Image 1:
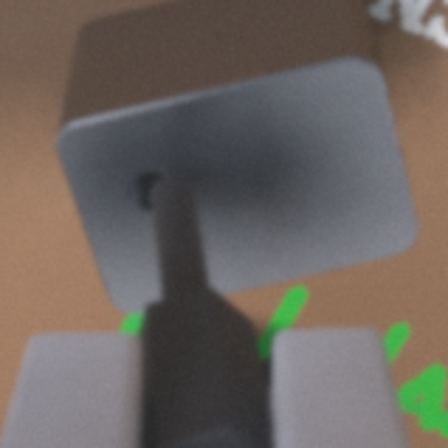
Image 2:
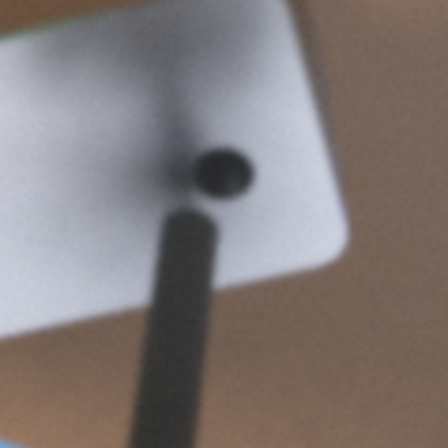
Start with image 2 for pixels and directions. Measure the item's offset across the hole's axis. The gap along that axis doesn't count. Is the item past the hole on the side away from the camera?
Yes
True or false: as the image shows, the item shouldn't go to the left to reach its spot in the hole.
True
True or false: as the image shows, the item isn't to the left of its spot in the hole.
False
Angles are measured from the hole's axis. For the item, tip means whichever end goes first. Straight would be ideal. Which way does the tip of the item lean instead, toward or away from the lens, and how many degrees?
Toward the lens, 6.7°
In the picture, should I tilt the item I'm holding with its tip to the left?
Yes
